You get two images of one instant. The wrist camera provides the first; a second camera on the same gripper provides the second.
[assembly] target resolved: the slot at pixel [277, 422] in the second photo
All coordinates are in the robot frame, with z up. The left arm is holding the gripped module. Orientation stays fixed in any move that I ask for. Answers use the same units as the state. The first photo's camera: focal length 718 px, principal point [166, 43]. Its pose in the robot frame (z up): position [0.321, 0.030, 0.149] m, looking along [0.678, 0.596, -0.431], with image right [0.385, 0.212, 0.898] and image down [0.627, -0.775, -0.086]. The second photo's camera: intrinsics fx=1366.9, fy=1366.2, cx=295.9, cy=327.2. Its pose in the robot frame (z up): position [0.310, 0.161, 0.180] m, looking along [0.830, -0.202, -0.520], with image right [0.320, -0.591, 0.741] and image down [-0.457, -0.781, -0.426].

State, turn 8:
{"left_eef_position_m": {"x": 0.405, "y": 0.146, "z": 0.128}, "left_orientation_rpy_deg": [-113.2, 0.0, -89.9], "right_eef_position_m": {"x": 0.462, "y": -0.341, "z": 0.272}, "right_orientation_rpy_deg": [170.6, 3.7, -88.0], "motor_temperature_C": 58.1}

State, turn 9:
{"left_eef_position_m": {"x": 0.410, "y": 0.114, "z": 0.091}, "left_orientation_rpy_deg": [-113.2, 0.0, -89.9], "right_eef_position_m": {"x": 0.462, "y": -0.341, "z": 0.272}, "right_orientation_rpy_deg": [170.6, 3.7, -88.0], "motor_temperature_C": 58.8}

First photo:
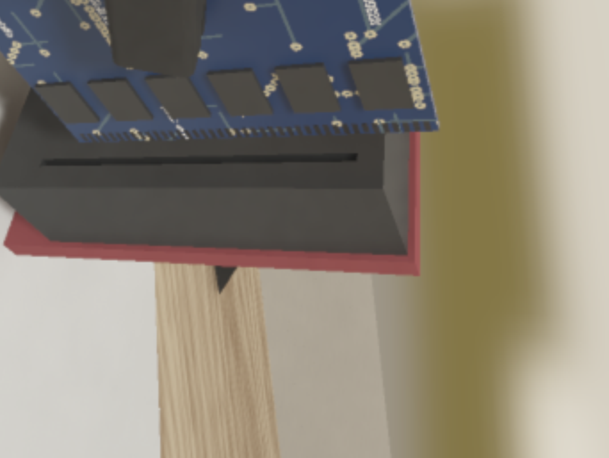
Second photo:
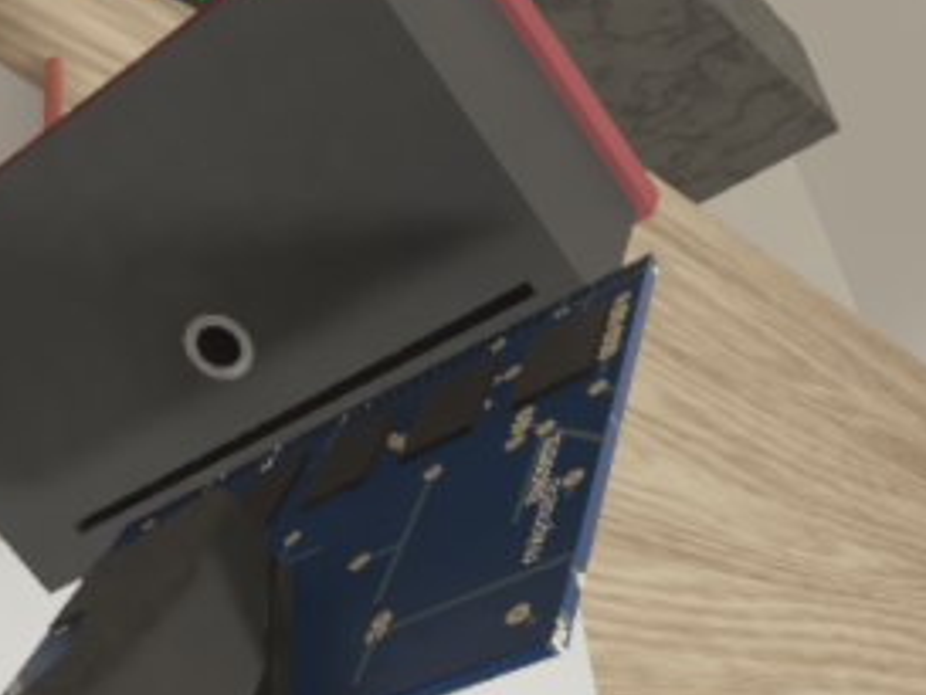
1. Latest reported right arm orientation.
[170.6, 3.7, -88.0]
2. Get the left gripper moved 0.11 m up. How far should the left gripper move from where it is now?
{"x": 0.000, "y": 0.000, "z": 0.110}
